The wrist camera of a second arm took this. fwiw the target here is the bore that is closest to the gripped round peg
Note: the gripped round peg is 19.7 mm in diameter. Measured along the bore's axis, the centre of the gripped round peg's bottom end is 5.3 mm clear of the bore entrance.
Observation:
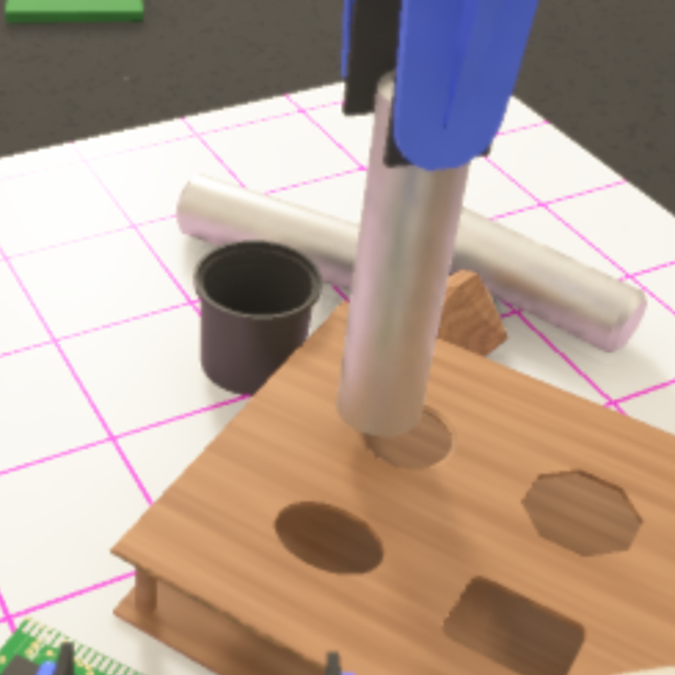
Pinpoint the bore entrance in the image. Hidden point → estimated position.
x=407, y=433
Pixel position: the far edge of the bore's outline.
x=413, y=404
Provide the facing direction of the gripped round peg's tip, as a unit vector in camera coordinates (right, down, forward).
[-0.01, 0.76, 0.65]
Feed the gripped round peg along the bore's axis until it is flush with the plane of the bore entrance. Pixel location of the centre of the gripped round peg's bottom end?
x=374, y=431
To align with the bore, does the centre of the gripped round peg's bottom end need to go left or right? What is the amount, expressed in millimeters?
Right, 7.7 mm
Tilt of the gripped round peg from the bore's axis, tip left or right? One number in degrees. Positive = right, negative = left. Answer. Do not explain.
1
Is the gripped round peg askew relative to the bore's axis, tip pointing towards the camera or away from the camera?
Towards
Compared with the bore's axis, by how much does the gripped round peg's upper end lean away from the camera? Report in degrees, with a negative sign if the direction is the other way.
4
